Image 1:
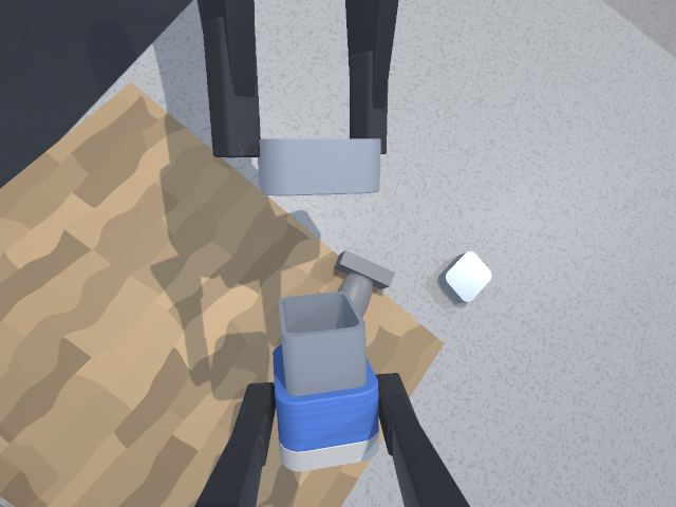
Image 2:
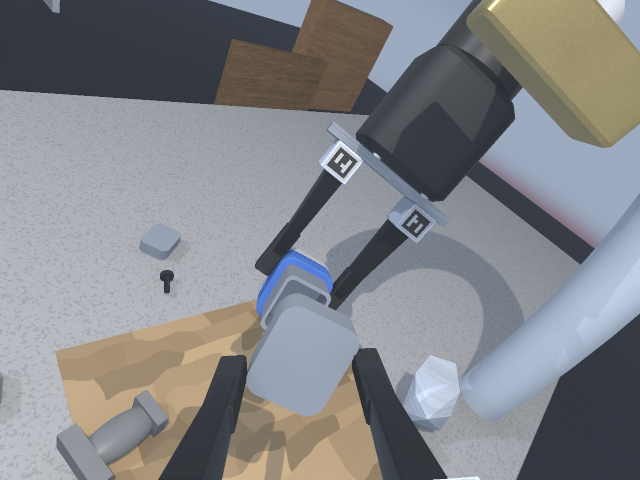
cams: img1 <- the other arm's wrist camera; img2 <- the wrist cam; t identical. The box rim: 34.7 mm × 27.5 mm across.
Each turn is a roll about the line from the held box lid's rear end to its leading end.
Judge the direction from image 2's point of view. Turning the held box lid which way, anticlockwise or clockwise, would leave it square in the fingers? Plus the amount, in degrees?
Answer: anticlockwise, 30°
